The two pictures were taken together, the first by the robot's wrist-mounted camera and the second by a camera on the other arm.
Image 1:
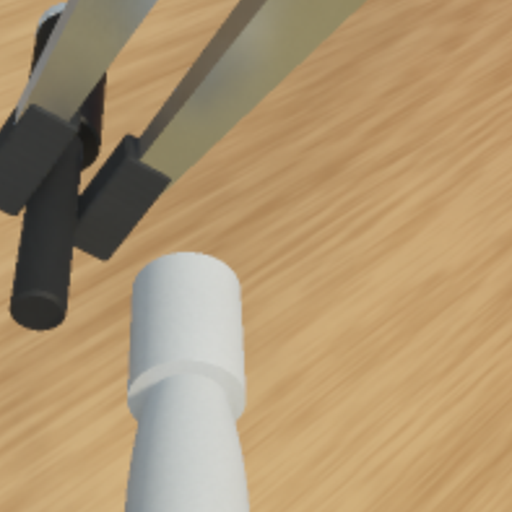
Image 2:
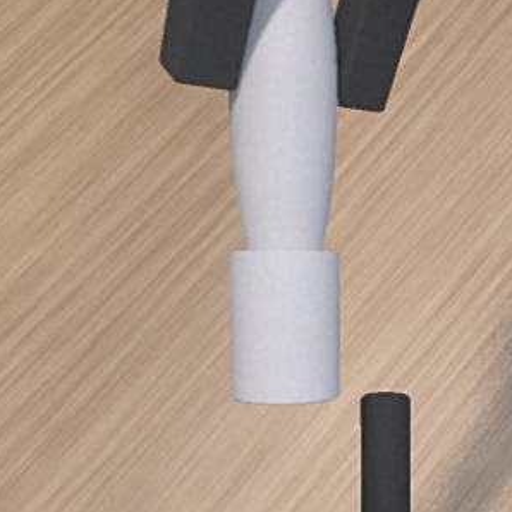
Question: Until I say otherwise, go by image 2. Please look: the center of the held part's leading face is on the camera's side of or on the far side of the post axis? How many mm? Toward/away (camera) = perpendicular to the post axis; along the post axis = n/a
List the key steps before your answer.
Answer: Image 2: leading end at [286, 396], post at [385, 395]
Image 1: leading end at [186, 291], post at [37, 313]
Let g be the gap along the axis, d the offset away from image 2's camera, and s the offset to the right in image 2
s ≈ -16.4 mm
In image 2 it looks -0.2 mm out along the axis: 0.99 g + 0.15 d + 0.01 s = -0.2
In image 1 it looks -6.2 mm out along the axis: 0.71 g + 0.66 d - 0.25 s = -6.2
Solving: g = 2.8 mm, d = -18.6 mm
=> Camera's side, 18.6 mm

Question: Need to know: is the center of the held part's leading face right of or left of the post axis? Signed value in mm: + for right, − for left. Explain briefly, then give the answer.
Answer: Leading end at [286, 396], post at [385, 395]
Gap along the axis ≈ 2.8 mm
Pushed straight on, it lands at [286, 414]
Its miss has a component of 98.3 px left
Scale that way ≈ 6.0 px/mm
Offset = 98.3 / 6.0 = 16.4 mm
=> -16.4

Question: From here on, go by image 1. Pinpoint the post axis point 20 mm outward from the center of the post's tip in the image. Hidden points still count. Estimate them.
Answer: [25, 410]

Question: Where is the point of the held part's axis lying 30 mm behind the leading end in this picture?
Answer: [186, 445]

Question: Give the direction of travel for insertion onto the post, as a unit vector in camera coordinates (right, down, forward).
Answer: [-0.01, -0.68, 0.73]

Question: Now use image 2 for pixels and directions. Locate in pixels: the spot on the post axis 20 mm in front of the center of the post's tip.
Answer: [385, 283]

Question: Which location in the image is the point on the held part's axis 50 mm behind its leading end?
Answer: [283, 65]

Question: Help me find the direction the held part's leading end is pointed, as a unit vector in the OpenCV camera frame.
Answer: [0.00, 1.00, 0.08]

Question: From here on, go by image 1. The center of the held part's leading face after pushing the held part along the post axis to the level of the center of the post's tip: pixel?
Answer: [186, 278]
